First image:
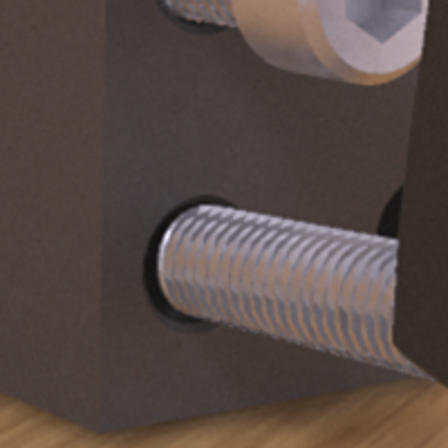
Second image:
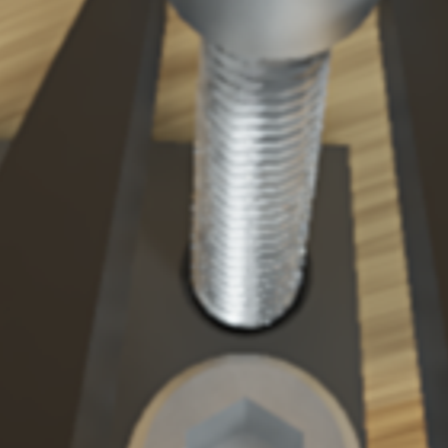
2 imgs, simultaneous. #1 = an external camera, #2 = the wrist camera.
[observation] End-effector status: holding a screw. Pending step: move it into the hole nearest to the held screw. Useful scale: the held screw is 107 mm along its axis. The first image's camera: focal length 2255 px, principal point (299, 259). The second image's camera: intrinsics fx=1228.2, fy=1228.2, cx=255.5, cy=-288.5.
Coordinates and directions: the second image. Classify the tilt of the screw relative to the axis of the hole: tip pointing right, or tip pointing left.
Left
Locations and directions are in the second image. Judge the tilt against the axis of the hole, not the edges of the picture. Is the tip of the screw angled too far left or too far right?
Too far left
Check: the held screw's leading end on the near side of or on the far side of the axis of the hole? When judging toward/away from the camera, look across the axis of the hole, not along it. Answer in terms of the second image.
Near side
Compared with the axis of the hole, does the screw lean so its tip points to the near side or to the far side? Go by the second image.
Far side
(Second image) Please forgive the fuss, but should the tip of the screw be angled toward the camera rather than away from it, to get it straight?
Yes
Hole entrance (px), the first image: (200, 264)
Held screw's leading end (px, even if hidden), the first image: (202, 260)
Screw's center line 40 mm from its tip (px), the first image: (346, 293)
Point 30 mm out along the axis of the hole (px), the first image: (309, 297)
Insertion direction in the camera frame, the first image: [-0.63, -0.18, 0.76]
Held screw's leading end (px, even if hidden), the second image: (246, 273)
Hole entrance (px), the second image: (246, 271)
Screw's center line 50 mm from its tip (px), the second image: (259, 120)
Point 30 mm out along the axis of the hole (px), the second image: (248, 176)
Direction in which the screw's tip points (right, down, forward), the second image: [-0.04, 0.77, 0.63]
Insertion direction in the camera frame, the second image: [-0.02, 0.81, 0.59]
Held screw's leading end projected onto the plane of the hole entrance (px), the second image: (246, 275)
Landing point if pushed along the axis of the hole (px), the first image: (199, 259)
